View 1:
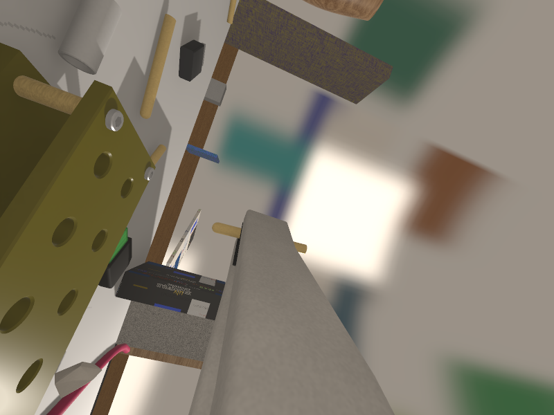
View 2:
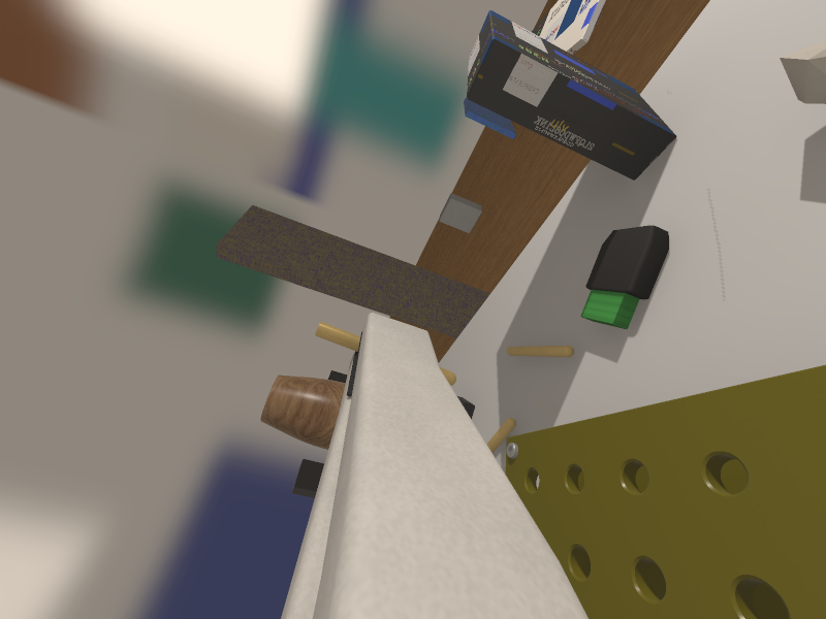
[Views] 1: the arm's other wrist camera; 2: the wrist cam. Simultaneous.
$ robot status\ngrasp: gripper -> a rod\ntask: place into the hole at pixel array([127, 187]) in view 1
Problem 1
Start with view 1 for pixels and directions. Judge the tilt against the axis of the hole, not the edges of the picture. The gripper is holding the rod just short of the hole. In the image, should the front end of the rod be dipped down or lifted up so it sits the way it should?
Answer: up

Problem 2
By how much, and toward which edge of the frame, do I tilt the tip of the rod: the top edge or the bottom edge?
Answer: 3° toward the top edge

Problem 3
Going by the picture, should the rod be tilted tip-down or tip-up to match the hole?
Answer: tip-up

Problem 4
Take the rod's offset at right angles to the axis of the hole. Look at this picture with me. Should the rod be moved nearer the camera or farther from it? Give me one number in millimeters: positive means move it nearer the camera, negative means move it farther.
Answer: +25 mm

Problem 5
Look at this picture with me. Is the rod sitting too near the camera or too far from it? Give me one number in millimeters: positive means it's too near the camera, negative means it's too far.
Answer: -25 mm

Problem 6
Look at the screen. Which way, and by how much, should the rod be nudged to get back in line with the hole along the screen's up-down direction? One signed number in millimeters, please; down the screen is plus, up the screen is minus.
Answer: -4 mm

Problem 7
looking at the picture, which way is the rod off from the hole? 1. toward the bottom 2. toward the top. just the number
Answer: 1

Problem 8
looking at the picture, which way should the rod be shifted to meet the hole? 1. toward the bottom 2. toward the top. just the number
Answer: 2

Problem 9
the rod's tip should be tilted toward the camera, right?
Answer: no

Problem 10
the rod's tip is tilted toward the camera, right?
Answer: yes

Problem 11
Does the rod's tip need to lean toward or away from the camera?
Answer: It needs to lean away from the camera.
